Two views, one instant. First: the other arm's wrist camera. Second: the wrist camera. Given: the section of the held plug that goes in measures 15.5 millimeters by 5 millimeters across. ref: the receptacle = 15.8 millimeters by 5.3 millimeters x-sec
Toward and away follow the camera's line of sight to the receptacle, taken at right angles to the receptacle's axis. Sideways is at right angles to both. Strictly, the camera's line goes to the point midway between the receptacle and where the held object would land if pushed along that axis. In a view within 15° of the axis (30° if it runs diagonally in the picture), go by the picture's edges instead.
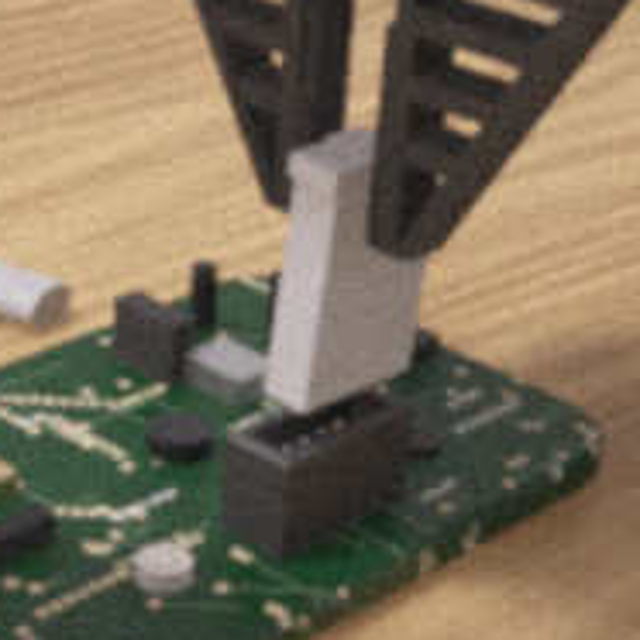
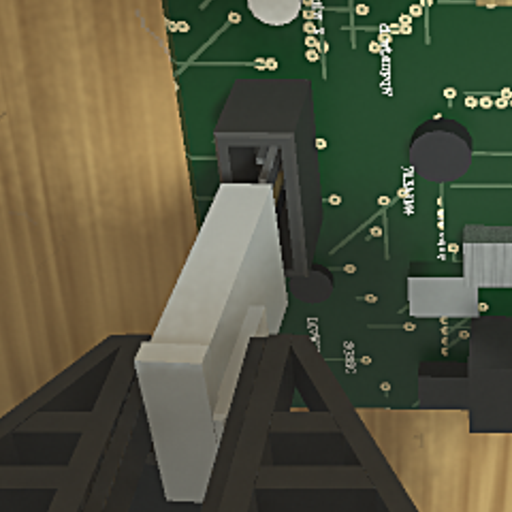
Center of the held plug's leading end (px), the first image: [336, 382]
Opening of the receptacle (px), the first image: [322, 418]
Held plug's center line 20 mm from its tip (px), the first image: [368, 190]
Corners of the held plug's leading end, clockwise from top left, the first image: [264, 394], [369, 351], [407, 371], [302, 416]
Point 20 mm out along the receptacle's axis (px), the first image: [341, 227]
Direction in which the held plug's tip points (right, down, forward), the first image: [-0.10, 0.81, 0.57]
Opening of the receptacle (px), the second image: [261, 209]
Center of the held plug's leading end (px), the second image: [256, 242]
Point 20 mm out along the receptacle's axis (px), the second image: [216, 347]
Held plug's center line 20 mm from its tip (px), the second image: [199, 393]
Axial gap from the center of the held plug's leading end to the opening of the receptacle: 3.4 mm
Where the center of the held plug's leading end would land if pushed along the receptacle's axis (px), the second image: [263, 222]
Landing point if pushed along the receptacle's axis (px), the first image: [333, 413]

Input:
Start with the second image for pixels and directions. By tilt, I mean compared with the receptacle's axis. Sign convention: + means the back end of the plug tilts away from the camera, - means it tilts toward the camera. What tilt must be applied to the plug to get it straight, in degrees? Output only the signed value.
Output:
-2

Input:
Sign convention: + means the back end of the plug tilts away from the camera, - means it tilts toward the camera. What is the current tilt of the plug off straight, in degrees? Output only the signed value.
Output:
+2

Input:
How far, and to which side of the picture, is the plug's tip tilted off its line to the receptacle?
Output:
2° to the right

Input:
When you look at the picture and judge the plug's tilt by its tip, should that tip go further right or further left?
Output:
The tip should go further left.

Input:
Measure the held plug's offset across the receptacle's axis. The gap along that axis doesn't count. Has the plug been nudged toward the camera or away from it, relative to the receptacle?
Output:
Away from it
